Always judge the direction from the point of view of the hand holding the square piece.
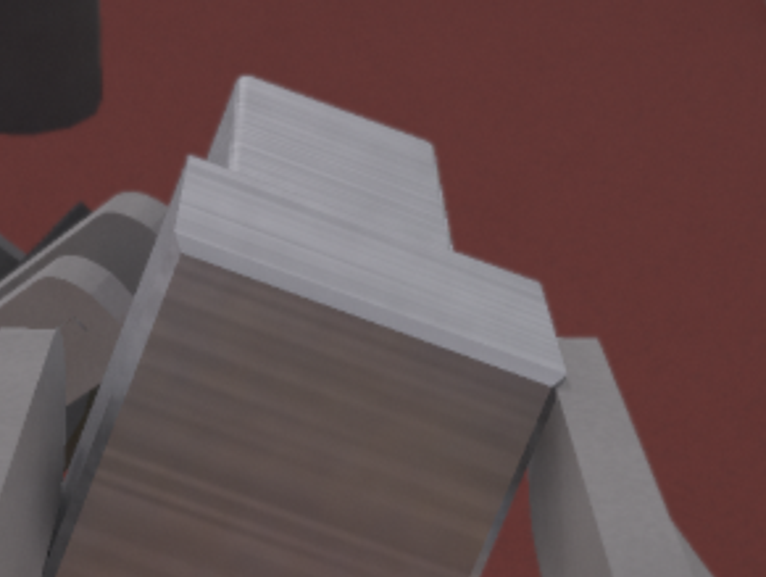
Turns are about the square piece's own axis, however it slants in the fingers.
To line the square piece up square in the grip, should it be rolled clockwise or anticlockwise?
Anticlockwise
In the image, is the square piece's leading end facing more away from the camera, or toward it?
Away
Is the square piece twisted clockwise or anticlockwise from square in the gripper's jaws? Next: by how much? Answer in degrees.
Clockwise, 19.9°
